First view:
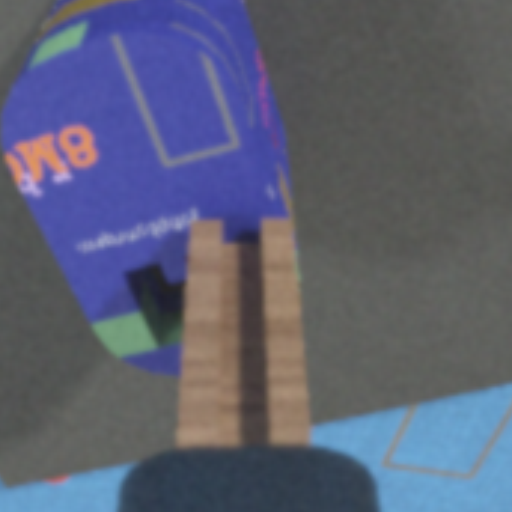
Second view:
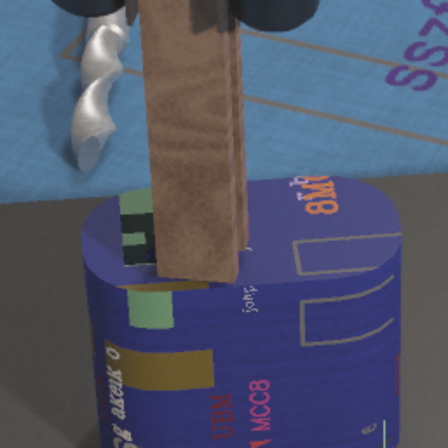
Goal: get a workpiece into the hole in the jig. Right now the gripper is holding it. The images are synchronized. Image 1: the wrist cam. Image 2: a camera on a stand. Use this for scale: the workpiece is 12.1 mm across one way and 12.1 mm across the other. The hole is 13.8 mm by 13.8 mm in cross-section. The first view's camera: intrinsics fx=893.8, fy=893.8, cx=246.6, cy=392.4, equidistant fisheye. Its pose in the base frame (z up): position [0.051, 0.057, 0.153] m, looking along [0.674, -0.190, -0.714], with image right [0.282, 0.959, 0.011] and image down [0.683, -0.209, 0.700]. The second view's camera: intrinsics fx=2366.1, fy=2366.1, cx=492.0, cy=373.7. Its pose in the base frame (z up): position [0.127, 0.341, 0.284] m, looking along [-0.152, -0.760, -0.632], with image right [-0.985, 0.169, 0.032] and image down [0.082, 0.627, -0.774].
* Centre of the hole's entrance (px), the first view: [188, 299]
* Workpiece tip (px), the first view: [242, 259]
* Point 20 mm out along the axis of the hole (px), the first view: [182, 407]
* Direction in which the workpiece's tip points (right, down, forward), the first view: [-0.01, -0.70, 0.71]
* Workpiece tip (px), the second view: [203, 257]
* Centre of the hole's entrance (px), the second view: [165, 236]
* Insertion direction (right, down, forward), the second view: [-0.03, 0.77, 0.63]
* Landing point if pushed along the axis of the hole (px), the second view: [204, 267]
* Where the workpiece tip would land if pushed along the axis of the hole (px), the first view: [242, 250]
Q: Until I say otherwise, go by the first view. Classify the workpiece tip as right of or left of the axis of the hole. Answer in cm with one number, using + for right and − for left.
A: +0.67
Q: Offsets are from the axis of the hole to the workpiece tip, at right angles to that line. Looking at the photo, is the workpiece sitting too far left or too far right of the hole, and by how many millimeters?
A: Too far right, 6.7 mm
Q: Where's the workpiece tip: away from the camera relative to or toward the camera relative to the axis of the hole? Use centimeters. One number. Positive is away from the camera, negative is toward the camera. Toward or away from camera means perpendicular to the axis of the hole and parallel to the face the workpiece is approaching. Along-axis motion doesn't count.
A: -0.81
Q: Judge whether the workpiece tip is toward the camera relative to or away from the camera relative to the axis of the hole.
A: Toward
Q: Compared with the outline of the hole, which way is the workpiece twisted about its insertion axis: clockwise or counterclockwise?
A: It's twisted clockwise.
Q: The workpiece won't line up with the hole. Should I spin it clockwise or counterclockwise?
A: Spin it 16° counterclockwise.
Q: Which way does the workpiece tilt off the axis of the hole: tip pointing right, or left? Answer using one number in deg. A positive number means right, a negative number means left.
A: 0
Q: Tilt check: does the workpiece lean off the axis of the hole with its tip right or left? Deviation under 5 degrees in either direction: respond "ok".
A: ok
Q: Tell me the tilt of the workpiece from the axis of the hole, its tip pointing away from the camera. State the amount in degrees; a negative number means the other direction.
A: 0
